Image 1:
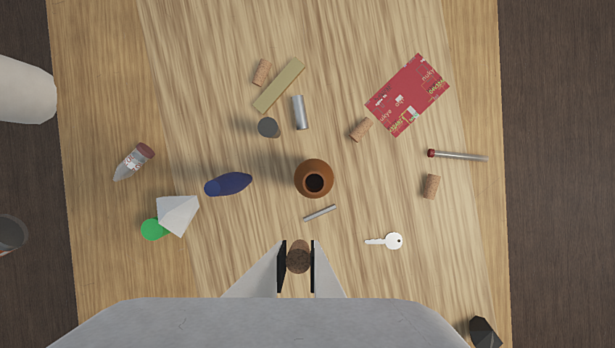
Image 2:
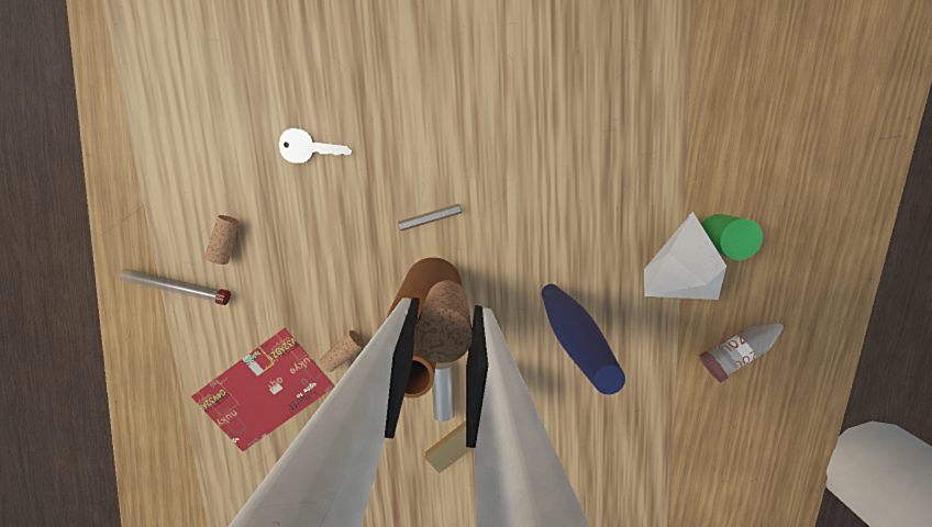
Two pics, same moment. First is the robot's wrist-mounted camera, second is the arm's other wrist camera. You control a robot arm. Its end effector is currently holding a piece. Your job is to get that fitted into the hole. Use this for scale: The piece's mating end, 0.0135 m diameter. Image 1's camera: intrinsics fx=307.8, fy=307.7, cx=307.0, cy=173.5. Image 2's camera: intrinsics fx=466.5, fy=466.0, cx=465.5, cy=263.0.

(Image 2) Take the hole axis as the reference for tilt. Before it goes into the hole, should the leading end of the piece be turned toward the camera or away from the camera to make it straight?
away

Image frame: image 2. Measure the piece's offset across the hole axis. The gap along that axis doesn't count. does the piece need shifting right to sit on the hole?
no

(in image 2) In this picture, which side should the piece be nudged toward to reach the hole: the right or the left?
It should be nudged toward the left.

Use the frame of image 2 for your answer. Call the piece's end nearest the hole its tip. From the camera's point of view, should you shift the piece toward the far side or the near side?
The far side
